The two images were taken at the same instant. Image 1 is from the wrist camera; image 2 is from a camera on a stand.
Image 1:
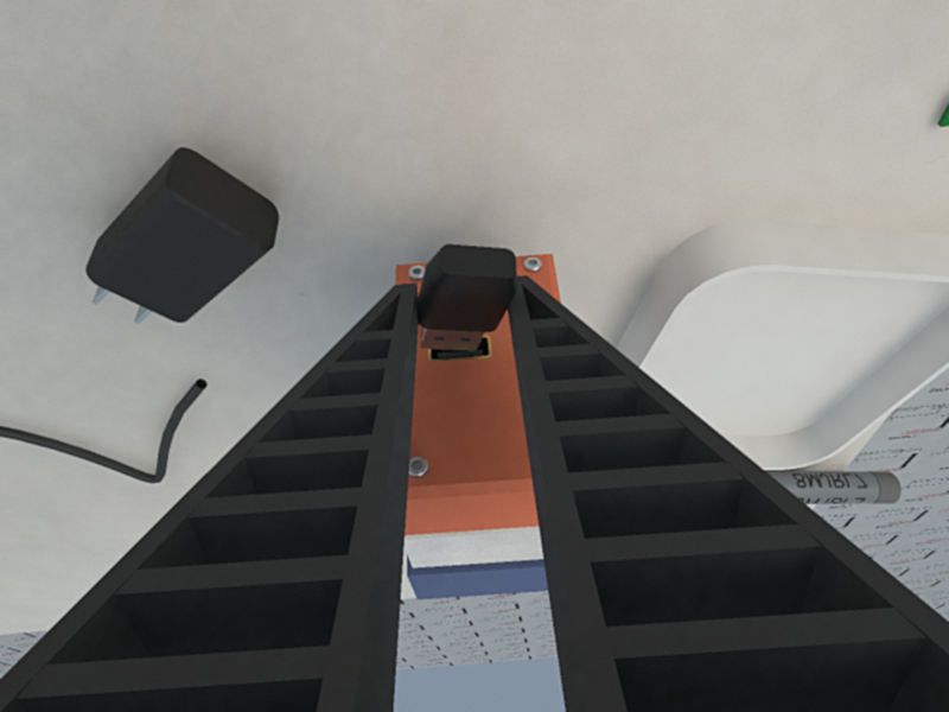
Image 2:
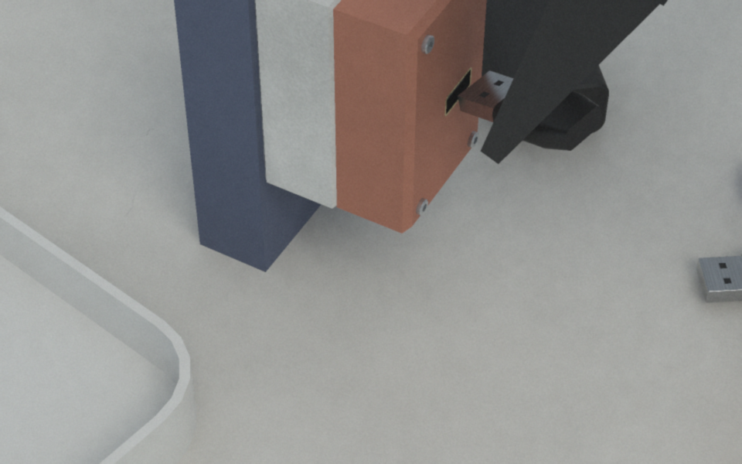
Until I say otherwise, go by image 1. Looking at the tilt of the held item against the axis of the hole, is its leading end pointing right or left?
left

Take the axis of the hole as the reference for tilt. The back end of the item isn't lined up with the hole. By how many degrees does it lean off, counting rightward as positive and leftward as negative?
+12.2°

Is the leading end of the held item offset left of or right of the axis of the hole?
left

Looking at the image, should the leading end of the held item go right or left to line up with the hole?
right

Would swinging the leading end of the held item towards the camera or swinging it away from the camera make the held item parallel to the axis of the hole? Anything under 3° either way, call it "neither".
towards
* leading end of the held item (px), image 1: [448, 340]
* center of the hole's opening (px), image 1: [459, 348]
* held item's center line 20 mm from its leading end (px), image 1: [464, 296]
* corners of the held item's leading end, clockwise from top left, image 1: [419, 329], [475, 331], [476, 351], [419, 348]
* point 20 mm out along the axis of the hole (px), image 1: [452, 286]
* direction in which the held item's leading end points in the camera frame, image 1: [-0.19, 0.38, 0.90]
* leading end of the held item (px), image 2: [474, 90]
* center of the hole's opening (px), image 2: [458, 91]
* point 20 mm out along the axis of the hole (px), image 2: [534, 119]
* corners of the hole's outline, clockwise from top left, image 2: [470, 68], [469, 84], [445, 115], [446, 98]
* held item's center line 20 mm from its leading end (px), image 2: [540, 113]
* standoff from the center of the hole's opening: 3 mm
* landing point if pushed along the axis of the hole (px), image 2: [462, 86]
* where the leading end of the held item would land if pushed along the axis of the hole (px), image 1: [449, 349]
